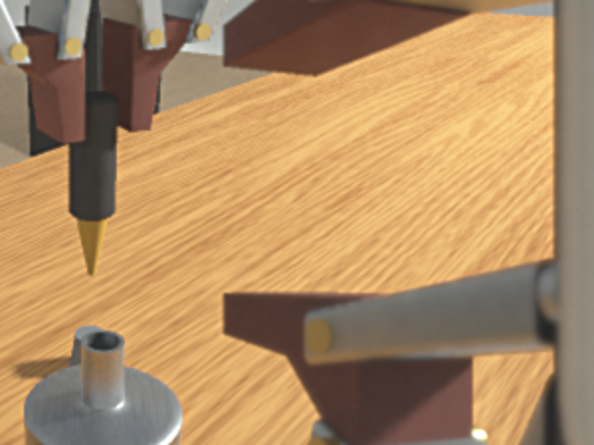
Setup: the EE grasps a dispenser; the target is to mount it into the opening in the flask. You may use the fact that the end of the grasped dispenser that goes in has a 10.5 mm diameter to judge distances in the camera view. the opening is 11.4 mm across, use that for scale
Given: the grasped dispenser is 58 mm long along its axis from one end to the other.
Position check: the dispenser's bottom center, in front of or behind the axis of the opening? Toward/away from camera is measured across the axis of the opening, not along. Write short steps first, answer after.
Bottom at [91, 274], opening at [102, 341]
Gap along the axis ≈ 19.6 mm
Pushed straight in, it lands at [91, 326]
Its miss has a component of 14.7 px away from the viewer
Scale that way ≈ 1.59 px/mm
Offset = 14.7 / 1.59 = 9.2 mm
Answer: Behind
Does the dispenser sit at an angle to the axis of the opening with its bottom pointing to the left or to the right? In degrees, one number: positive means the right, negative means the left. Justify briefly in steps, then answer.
Bottom at [91, 274]
50 mm back along its center line: [92, 122]
If it were straight, that would be at [91, 122]
The difference has a component of 1.0 px to the right
At about 3.43 px/mm, that's 1.0 / 3.43 = 0.3 mm
Its top leans asin(0.3 / 50) = 0° that way
Answer: 0
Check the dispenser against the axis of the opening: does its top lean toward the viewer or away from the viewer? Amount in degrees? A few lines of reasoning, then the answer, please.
If it were straight, the dispenser would be seen about 63° from end-on
It's seen about 63° from end-on
Its top leans 63 - 63 = 0°
Answer: 0°
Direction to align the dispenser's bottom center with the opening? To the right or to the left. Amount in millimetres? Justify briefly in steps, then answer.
Bottom at [91, 274], opening at [102, 341]
Gap along the axis ≈ 19.6 mm
Pushed straight in, it lands at [91, 326]
Its miss has a component of 11.8 px to the left
Scale that way ≈ 3.03 px/mm
Offset = 11.8 / 3.03 = 3.9 mm
Answer: 3.9 mm right
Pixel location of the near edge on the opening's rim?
[102, 350]
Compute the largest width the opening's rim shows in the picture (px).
35
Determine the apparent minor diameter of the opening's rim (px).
19
